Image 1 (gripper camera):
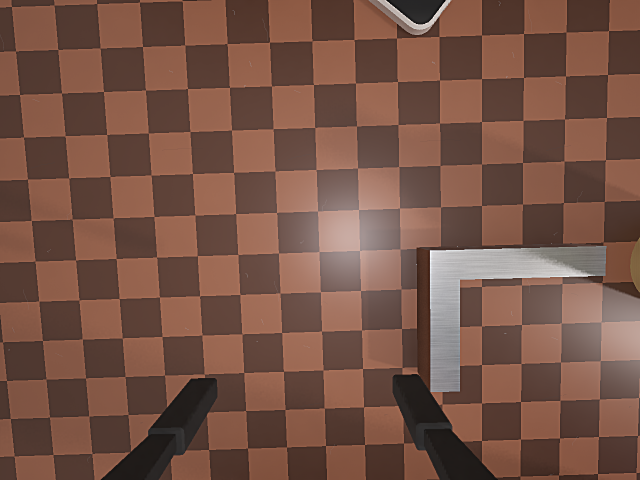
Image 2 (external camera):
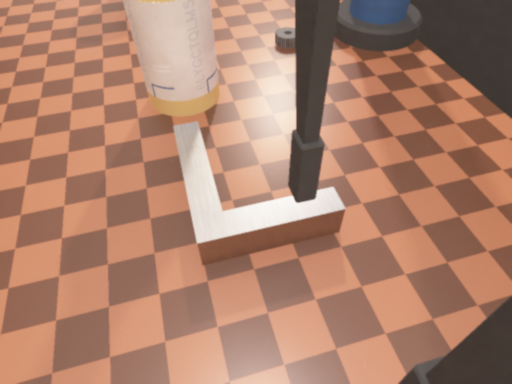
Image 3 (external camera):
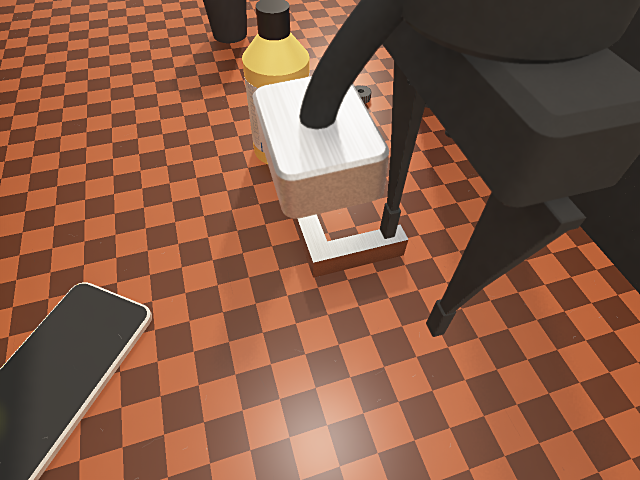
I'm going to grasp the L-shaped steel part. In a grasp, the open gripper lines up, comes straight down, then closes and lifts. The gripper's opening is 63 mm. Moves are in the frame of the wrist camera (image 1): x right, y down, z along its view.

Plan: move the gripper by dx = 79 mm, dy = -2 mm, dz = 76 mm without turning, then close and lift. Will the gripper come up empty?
No

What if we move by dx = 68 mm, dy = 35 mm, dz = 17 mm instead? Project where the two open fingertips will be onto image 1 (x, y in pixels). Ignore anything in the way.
(393, 450) and (543, 447)

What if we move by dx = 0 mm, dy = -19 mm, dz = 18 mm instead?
(232, 321) and (381, 318)
